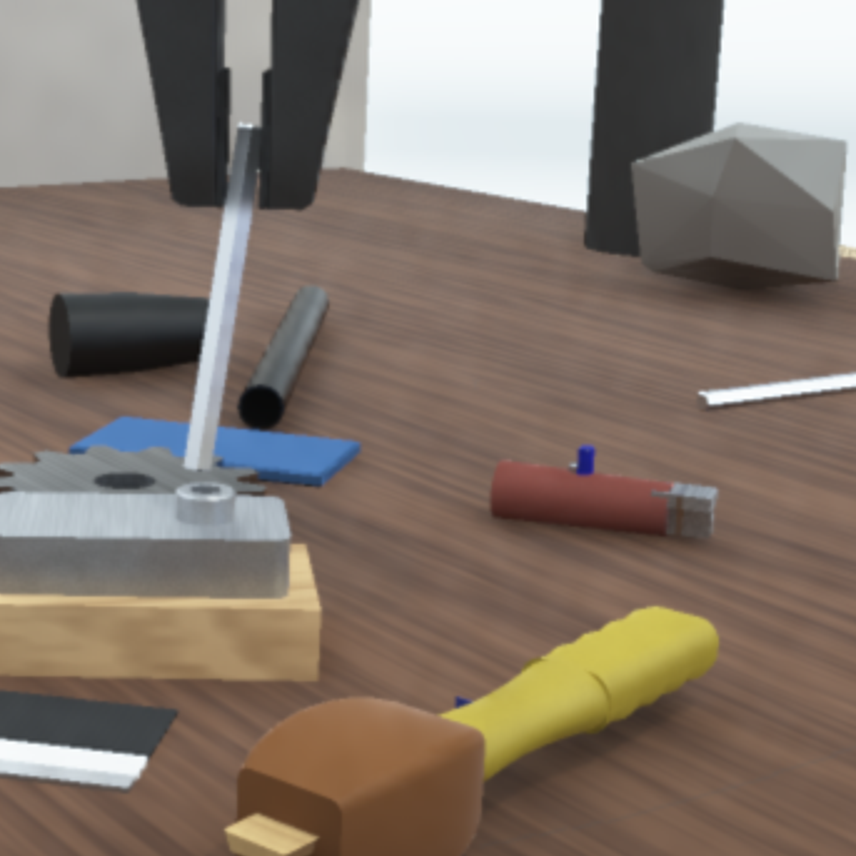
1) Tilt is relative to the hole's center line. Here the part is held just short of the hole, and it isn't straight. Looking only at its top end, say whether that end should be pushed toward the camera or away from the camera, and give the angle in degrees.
Toward the camera, 8°
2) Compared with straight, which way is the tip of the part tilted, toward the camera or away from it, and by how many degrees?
Toward the camera, 8°
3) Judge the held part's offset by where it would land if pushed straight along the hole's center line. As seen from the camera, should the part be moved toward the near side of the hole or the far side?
near
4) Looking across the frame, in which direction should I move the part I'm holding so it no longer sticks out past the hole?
To the right.
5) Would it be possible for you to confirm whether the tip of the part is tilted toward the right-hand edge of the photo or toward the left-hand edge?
It is tilted toward the left-hand edge.
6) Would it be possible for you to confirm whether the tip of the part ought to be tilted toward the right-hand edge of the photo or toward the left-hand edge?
It ought to be tilted toward the right-hand edge.
